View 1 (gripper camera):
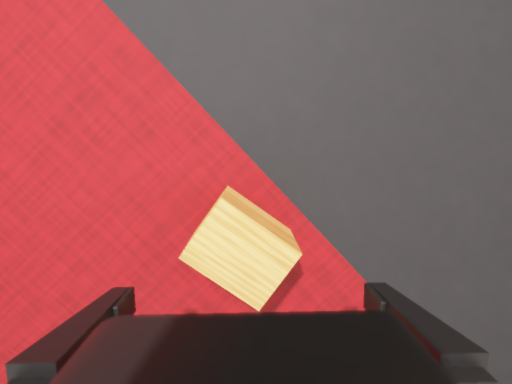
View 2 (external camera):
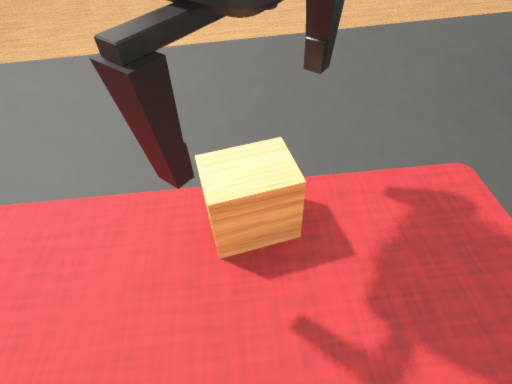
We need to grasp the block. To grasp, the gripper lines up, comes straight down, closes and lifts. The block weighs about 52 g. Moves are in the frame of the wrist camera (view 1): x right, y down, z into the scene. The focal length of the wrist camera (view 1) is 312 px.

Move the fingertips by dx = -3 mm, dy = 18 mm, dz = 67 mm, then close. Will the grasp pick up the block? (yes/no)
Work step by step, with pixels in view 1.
Open fingertips: (172, 290) and (320, 288)
Their height above the table: 15 mm
Way in: clear.
The fingers overlap it by 32 mm from their tips.
They only catch its edge, so the first finger pushes it aside.
Answer: no

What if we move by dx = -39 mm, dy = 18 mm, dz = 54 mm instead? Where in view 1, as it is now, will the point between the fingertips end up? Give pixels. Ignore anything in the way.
(184, 296)
